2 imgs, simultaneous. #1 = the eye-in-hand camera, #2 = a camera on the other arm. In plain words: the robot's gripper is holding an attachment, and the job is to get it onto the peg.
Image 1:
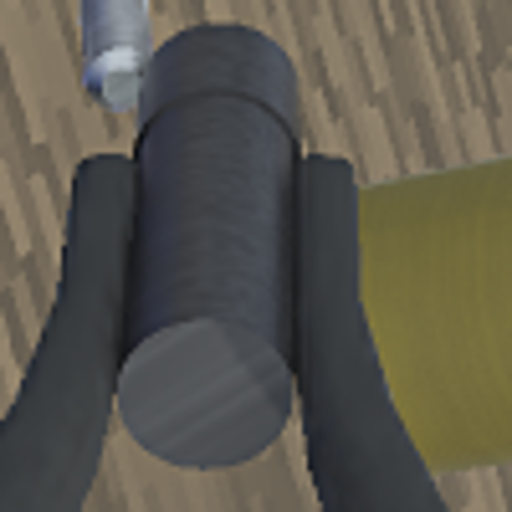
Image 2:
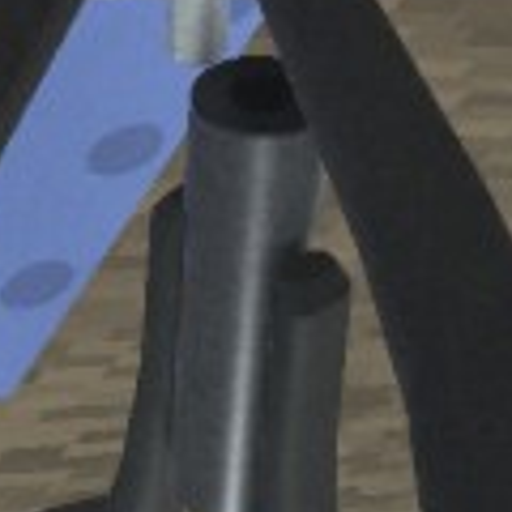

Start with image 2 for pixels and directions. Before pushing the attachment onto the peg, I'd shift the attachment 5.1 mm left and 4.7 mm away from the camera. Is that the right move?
Not yet. Swing the attachment's back end 5 deg right and 4 deg toward the camera, pivoting on its leading end. Then make that move, and guide it straight on.
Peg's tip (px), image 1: (122, 87)
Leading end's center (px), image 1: (220, 92)
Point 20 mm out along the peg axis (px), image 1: (139, 233)
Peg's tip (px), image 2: (198, 58)
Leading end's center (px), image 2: (260, 93)
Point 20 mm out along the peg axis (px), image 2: (202, 271)
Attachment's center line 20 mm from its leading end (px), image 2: (243, 299)
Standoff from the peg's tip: 0.7 mm
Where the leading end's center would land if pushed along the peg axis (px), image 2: (260, 85)
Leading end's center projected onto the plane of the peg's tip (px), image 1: (219, 87)
